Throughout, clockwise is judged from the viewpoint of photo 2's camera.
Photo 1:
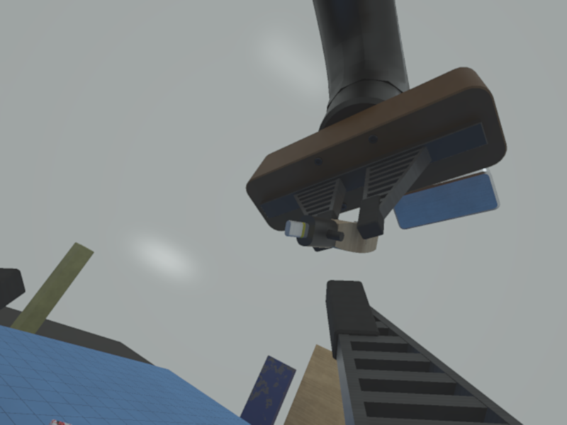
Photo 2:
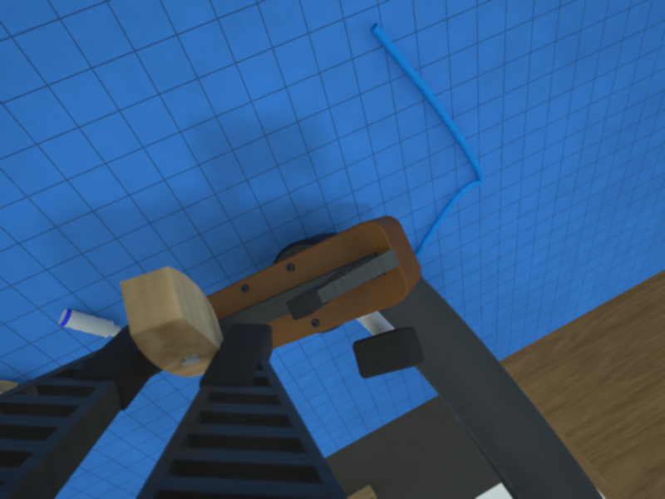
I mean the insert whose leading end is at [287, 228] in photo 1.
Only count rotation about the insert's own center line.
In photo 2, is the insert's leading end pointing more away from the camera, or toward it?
away
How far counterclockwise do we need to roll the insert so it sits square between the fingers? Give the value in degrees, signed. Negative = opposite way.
-25
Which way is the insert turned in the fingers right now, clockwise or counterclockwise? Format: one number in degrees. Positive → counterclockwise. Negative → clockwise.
25
